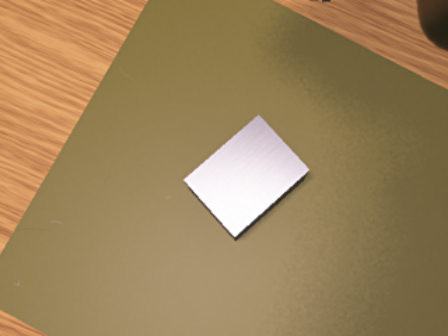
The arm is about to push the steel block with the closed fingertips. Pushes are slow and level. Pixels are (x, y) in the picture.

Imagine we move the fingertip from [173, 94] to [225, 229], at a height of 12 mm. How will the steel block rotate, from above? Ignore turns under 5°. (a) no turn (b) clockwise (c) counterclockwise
c
